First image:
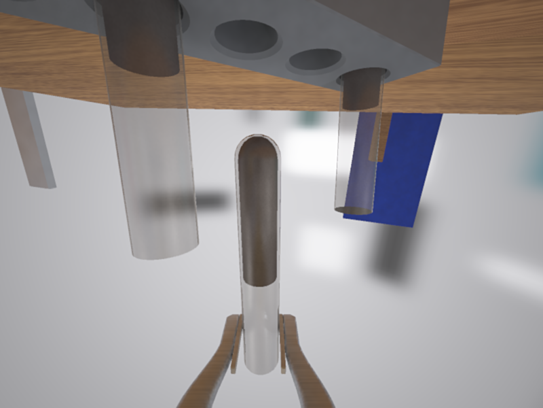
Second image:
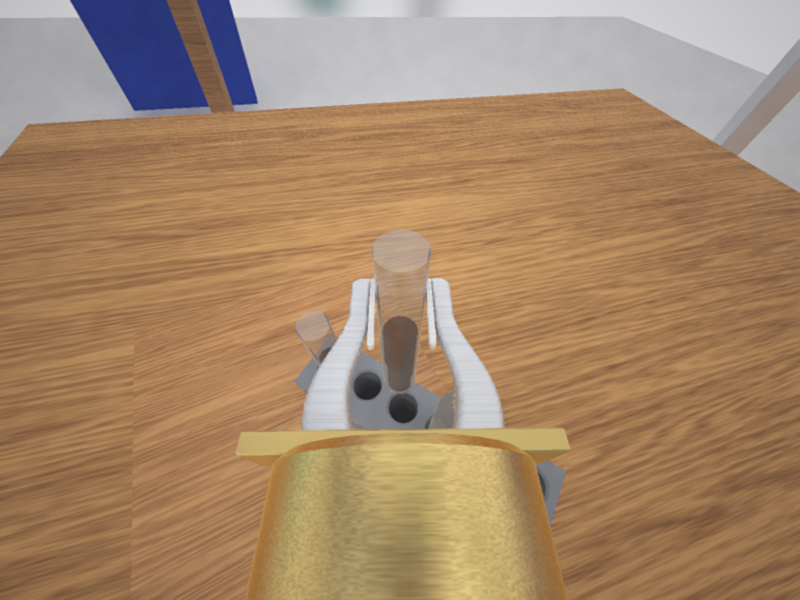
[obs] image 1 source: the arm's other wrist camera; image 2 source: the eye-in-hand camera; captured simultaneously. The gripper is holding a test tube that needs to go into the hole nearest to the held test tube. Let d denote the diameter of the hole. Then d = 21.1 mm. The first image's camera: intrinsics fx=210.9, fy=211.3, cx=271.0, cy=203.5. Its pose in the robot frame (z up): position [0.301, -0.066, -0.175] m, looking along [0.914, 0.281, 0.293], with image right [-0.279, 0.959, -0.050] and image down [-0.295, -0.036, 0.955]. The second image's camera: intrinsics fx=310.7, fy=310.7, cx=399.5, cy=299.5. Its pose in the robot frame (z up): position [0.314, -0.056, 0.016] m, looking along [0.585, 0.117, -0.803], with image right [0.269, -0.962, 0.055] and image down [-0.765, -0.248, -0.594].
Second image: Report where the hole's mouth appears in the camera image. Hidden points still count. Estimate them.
[403, 407]
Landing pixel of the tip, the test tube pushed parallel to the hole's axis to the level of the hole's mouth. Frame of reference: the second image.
[399, 394]
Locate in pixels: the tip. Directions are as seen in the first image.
[257, 134]
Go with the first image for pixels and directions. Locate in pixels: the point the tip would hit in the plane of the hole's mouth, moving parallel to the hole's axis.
[255, 55]
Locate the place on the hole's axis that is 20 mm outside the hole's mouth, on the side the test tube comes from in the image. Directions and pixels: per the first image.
[248, 106]
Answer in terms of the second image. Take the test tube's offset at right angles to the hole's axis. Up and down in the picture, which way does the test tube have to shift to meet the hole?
Down
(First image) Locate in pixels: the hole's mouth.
[246, 43]
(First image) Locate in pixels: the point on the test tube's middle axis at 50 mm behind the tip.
[259, 245]
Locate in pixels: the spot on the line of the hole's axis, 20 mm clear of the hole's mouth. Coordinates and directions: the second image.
[403, 400]
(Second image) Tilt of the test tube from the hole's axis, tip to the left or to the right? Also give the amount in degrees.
0°
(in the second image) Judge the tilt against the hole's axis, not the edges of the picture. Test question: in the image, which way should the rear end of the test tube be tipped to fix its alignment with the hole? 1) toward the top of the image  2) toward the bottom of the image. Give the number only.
2
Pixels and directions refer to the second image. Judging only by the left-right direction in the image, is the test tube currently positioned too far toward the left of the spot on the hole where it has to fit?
Yes
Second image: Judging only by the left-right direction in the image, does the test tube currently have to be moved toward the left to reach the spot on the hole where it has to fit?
No
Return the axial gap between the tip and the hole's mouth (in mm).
28.3 mm
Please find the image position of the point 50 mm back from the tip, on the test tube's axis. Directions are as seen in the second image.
[400, 347]
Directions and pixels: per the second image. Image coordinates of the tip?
[399, 383]
